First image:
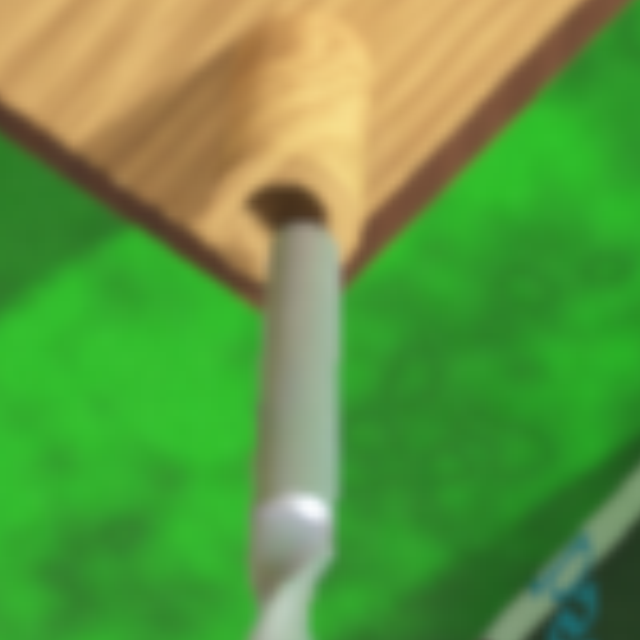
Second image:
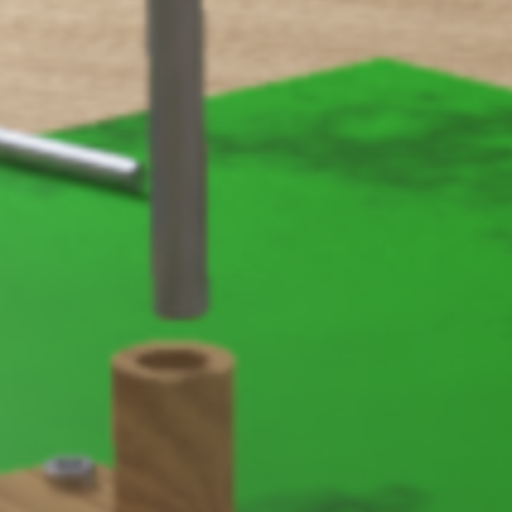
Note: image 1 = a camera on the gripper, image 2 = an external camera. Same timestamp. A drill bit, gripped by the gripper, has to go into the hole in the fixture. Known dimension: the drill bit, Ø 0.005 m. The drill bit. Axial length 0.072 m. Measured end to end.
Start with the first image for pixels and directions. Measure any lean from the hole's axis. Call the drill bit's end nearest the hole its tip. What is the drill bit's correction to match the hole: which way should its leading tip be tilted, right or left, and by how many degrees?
Right, 2 degrees
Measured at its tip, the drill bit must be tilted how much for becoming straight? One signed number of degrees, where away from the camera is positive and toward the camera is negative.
-2°
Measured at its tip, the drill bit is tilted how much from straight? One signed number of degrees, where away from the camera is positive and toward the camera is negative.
+2°
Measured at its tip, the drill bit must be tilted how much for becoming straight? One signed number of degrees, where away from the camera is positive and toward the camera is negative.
-2°
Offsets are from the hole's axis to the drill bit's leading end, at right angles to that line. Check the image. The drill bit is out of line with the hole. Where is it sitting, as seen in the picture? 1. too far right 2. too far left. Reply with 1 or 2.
1
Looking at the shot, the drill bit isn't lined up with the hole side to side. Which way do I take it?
Left
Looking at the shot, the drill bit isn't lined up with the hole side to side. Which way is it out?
Right
